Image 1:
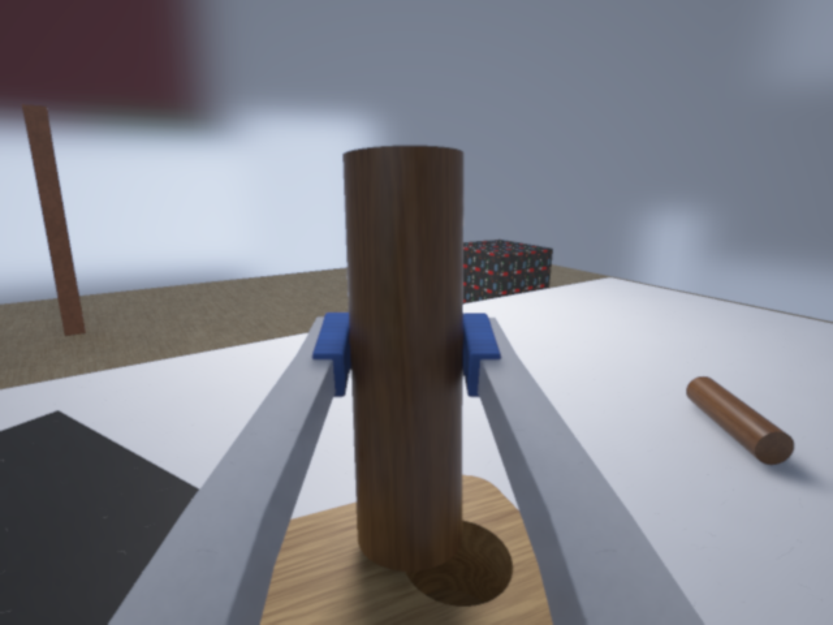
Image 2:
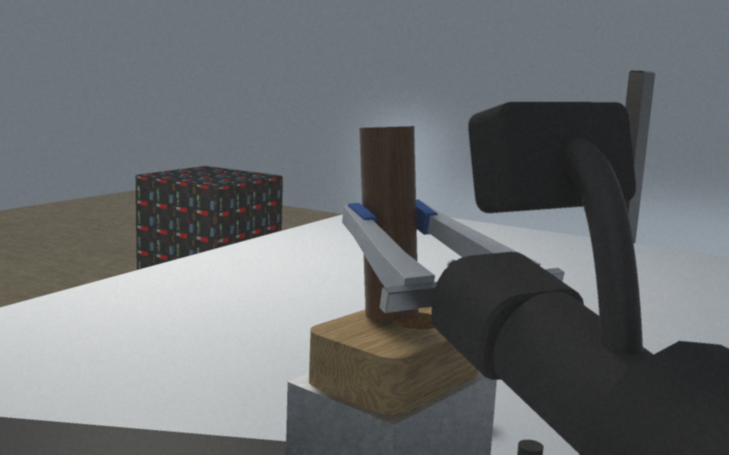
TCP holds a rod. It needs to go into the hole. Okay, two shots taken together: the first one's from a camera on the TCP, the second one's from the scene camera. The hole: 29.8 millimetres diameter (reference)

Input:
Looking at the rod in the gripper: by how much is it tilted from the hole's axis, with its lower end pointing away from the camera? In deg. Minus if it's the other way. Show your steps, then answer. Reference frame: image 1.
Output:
Lower end at (409, 533)
50 mm back along its center line: (406, 361)
If it were straight, that would be at (413, 367)
The difference has a component of 7.4 px farther from the camera
At about 1.55 px/mm, that's 7.4 / 1.55 = 4.8 mm
Its back end leans asin(4.8 / 50) = 6° that way, so its lower end points closer to the camera
Answer: -6

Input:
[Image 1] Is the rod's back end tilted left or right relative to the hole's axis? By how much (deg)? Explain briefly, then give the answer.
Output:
Lower end at (409, 533)
50 mm back along its center line: (406, 361)
If it were straight, that would be at (413, 367)
The difference has a component of 8.5 px left
At about 3.89 px/mm, that's 8.5 / 3.89 = 2.2 mm
Its back end leans asin(2.2 / 50) = 3° that way, so its lower end points right
Answer: left, 3°

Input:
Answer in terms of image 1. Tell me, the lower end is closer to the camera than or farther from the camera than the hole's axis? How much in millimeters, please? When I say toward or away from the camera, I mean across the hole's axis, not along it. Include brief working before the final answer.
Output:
Image 1: lower end at (409, 533), hole at (457, 558)
Image 2: lower end at (392, 314), hole at (416, 320)
Let g be the gap along the axis, d the offset away from image 1's camera, and s the offset to the right in image 1
s ≈ -13.3 mm
In image 1 it looks 4.6 mm out along the axis: 0.73 g + 0.69 d + 0.04 s = 4.6
In image 2 it looks 2.3 mm out along the axis: 0.95 g + 0.28 d + 0.14 s = 2.3
Solving: g = 3.2 mm, d = 4.1 mm
Answer: farther, 4.1 mm
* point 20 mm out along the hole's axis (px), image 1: (460, 494)
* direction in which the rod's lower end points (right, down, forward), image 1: [0.02, 0.99, 0.17]
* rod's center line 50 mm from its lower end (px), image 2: (389, 223)
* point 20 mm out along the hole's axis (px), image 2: (419, 285)
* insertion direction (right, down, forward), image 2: [-0.04, 0.98, 0.20]
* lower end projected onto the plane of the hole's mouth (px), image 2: (391, 319)
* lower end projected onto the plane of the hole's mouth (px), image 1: (409, 542)

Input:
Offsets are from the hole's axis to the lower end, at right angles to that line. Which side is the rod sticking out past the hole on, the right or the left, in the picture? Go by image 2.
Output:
left

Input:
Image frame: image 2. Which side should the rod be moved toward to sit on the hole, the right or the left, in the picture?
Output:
right
